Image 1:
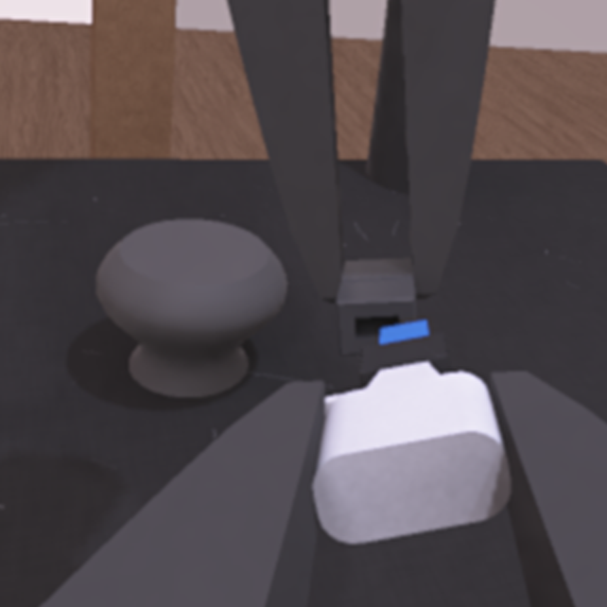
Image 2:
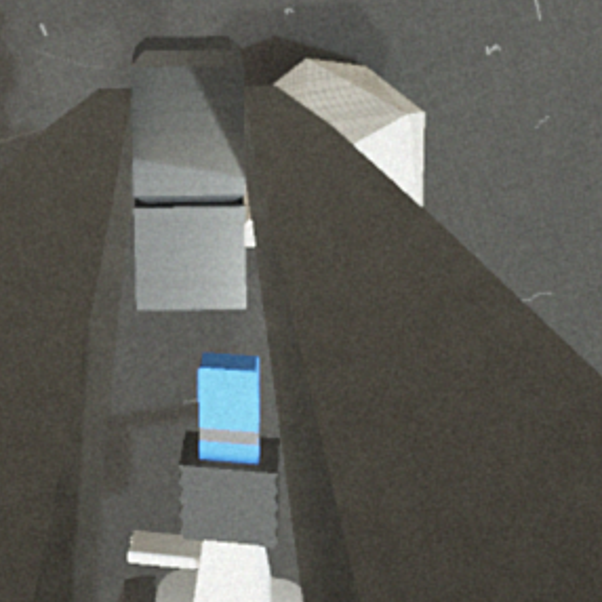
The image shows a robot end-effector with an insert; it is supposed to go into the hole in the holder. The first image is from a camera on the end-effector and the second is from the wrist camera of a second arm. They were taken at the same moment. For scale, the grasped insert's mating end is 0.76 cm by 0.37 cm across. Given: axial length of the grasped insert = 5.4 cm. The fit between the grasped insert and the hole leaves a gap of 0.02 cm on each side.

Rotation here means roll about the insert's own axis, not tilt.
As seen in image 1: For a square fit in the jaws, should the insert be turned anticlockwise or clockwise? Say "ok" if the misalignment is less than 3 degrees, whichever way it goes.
Clockwise
